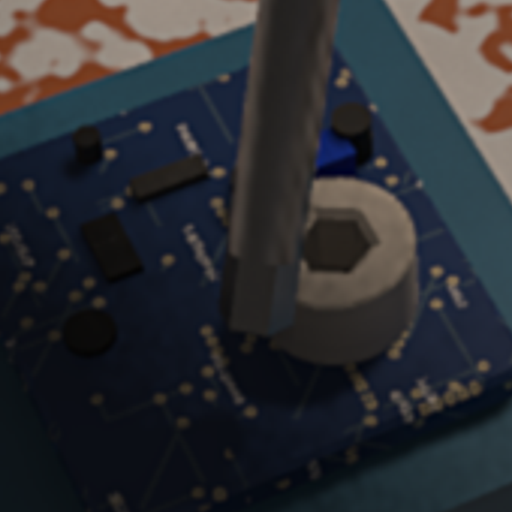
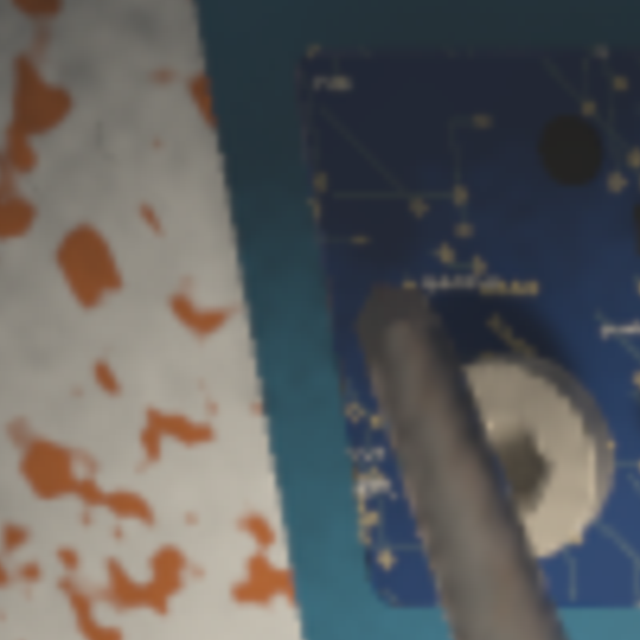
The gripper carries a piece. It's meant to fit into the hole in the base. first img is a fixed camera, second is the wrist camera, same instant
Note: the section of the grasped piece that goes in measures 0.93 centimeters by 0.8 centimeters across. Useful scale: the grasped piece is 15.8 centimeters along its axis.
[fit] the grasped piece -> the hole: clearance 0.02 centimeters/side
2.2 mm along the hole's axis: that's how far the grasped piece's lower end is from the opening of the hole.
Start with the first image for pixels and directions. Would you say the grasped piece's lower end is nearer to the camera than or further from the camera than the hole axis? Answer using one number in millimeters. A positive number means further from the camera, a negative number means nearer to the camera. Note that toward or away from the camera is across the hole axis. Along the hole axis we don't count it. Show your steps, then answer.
The first image: tip at (254, 322), hole at (332, 240)
The second image: tip at (399, 323), hole at (502, 464)
Let g be the gap along the axis, d the offset away from the first image's camera, and s the offset to the right in the first image
s ≈ -10.5 mm
In the first image it looks -8.9 mm out along the axis: 0.61 g + 0.79 d + 0.02 s = -8.9
In the second image it looks 1.9 mm out along the axis: 0.25 g - 0.68 d + 0.69 s = 1.9
Solving: g = 2.1 mm, d = -12.7 mm
Final answer: -12.7

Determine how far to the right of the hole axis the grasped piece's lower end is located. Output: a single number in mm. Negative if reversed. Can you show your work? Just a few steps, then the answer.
Tip at (254, 322), hole at (332, 240)
Gap along the axis ≈ 2.2 mm
Pushed straight in, it lands at (256, 332)
Its miss has a component of 86.0 px to the left
Scale that way ≈ 8.22 px/mm
Offset = 86.0 / 8.22 = 10.5 mm
Final answer: -10.5

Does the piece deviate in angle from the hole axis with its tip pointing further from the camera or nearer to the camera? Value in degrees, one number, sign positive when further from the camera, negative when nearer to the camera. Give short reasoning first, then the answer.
If it were straight, the piece would be seen about 36° from end-on
It's seen about 63° from end-on
Its rear end leans 63 - 36 = 27° further from the camera, so its tip points nearer to the camera
Final answer: -27

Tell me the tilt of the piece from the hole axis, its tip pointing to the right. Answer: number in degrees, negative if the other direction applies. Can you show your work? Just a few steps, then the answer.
Tip at (254, 322)
30 mm back along its center line: (285, 95)
If it were straight, that would be at (235, 167)
The difference has a component of 57.3 px to the right
At about 8.76 px/mm, that's 57.3 / 8.76 = 6.5 mm
Its rear end leans asin(6.5 / 30) = 13° that way, so its tip points to the left
Final answer: -13
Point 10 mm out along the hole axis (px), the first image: (328, 191)
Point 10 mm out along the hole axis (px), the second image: (481, 476)
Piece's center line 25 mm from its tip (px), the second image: (439, 436)
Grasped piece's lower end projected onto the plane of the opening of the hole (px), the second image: (405, 322)

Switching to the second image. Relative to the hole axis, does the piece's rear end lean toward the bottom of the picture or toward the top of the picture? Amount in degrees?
20° down
